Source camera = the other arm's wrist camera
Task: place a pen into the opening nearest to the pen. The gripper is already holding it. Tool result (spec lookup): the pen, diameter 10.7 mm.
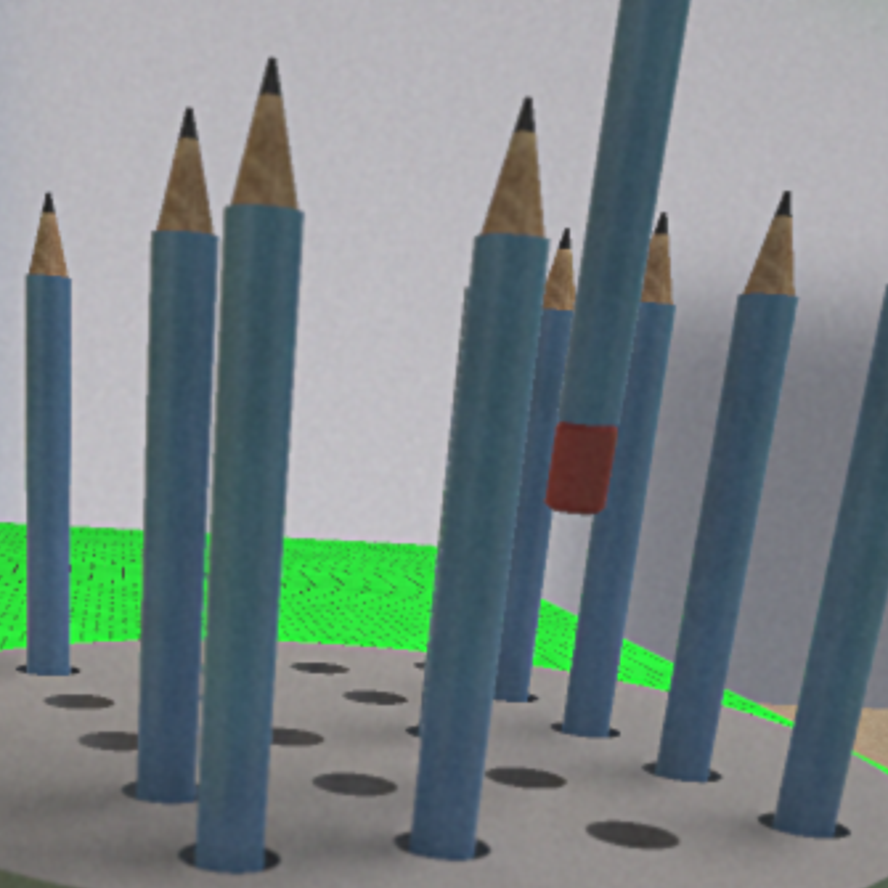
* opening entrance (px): x=525, y=777
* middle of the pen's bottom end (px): x=573, y=510
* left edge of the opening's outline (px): x=484, y=773
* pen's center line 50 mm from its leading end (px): x=624, y=191
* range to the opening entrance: 27.0 cm
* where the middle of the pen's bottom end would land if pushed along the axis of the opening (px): x=535, y=786
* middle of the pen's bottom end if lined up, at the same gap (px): x=562, y=507
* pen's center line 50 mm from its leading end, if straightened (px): x=618, y=194
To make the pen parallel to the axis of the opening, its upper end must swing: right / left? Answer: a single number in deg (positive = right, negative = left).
-1
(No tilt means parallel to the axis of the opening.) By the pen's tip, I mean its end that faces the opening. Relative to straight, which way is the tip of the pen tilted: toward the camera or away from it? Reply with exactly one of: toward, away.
away
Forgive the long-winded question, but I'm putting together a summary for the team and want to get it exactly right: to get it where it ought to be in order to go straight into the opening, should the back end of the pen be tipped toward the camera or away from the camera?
Away
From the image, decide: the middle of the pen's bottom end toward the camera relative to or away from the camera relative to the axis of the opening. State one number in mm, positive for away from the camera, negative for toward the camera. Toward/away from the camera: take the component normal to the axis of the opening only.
-6
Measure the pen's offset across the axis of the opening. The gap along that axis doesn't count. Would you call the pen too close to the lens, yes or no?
Yes
